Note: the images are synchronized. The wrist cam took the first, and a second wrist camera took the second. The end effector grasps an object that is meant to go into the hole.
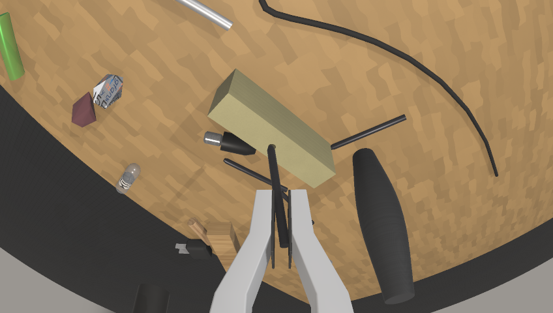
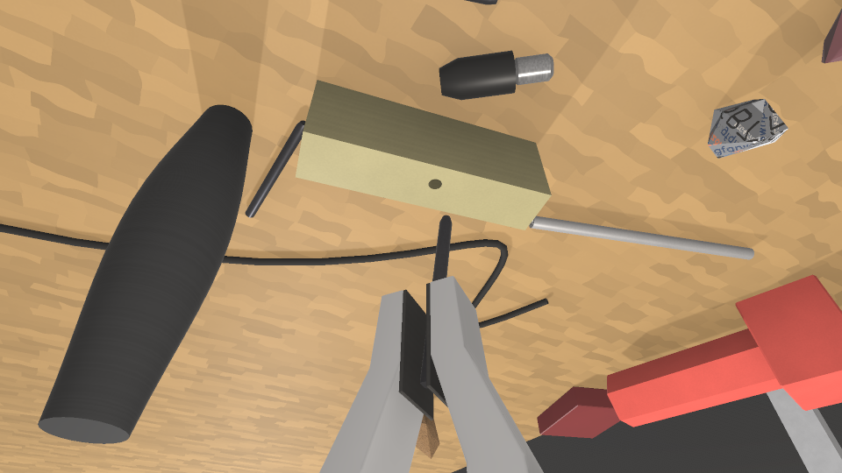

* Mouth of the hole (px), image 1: [271, 146]
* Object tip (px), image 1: [270, 147]
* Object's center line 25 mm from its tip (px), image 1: [275, 179]
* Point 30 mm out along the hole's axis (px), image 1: [270, 181]
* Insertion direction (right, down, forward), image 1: [0.01, -0.68, 0.73]
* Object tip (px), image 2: [446, 218]
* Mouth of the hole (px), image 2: [435, 184]
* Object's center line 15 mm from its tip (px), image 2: [442, 248]
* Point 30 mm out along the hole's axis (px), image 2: [438, 244]
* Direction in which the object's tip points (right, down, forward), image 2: [0.12, -0.75, 0.65]
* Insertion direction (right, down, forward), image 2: [-0.01, -0.75, 0.66]
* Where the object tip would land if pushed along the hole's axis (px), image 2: [445, 199]
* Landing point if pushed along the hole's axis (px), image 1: [271, 136]
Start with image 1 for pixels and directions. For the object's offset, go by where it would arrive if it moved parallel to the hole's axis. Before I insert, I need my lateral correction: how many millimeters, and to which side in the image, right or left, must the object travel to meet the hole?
0.8 mm, right
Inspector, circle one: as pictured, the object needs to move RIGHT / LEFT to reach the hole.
Right
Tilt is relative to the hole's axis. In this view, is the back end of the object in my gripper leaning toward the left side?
No
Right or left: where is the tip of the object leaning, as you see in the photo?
left
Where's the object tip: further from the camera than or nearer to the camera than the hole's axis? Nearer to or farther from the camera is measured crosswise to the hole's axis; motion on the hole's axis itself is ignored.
Nearer
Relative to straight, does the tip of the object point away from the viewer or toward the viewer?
toward
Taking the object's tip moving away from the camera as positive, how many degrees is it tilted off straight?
-2.3°
